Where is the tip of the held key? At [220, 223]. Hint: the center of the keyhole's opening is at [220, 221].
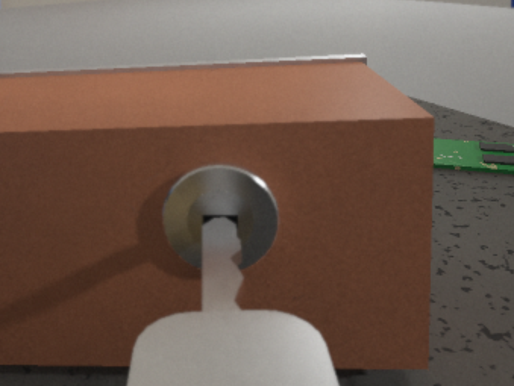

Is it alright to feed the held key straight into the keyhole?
Yes. It's lined up and straight, so guide it straight in.
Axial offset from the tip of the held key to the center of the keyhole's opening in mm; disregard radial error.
1 mm
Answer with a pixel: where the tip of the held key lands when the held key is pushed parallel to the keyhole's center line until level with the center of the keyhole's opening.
[220, 221]
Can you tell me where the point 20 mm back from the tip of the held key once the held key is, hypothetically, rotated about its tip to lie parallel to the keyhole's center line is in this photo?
[221, 285]
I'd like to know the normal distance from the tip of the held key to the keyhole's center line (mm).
0
